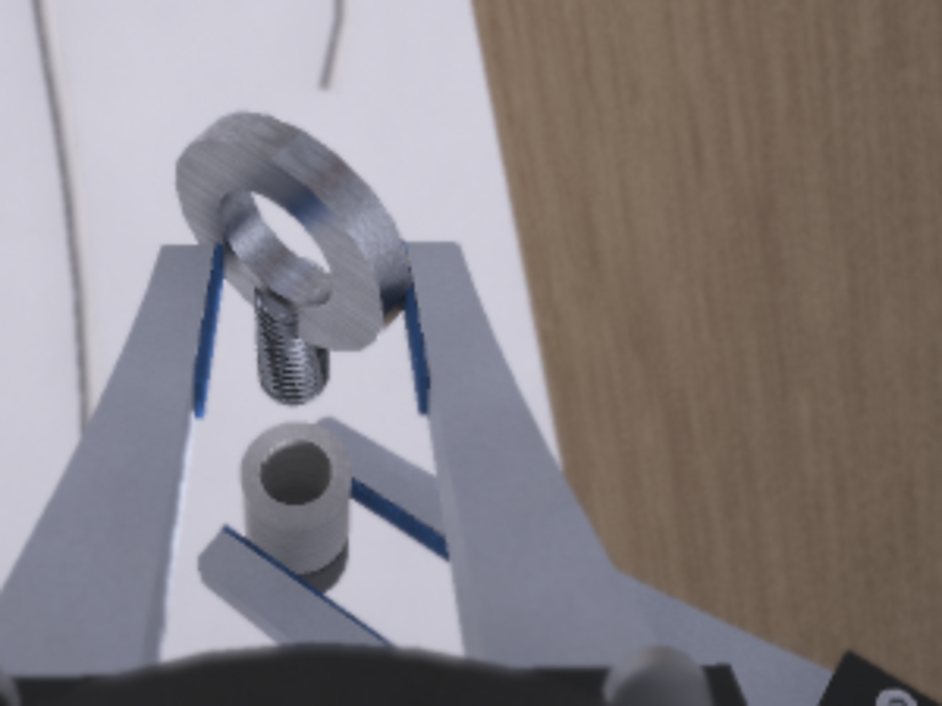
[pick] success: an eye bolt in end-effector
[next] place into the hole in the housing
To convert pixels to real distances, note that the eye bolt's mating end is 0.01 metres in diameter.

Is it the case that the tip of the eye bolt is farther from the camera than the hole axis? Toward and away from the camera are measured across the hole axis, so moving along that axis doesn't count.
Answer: yes
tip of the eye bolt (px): (293, 376)
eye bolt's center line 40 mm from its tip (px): (289, 191)
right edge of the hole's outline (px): (331, 470)
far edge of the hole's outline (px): (294, 439)
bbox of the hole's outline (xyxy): [259, 439, 331, 505]
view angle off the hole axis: 28 degrees
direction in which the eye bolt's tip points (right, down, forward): [-0.01, 0.71, 0.70]
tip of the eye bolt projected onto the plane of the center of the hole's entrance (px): (295, 446)
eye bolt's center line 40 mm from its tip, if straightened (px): (289, 191)
